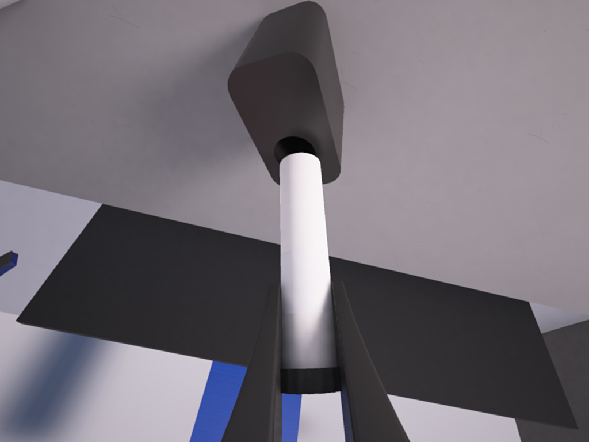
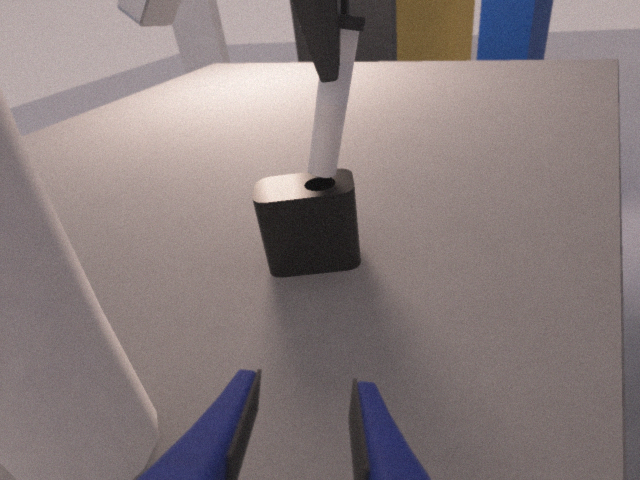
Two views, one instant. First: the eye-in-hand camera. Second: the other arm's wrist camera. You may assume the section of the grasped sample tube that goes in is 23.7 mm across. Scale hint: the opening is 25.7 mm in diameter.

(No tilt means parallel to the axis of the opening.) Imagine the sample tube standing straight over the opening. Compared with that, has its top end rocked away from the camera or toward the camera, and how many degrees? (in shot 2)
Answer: Away from the camera, 4.6 degrees.
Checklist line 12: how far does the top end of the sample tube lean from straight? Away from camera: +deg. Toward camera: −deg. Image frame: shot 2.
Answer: 4.6°
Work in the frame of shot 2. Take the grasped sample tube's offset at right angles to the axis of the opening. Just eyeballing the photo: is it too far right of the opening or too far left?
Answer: It's too far right.
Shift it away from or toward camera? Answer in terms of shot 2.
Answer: Toward
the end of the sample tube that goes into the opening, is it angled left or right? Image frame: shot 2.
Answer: left
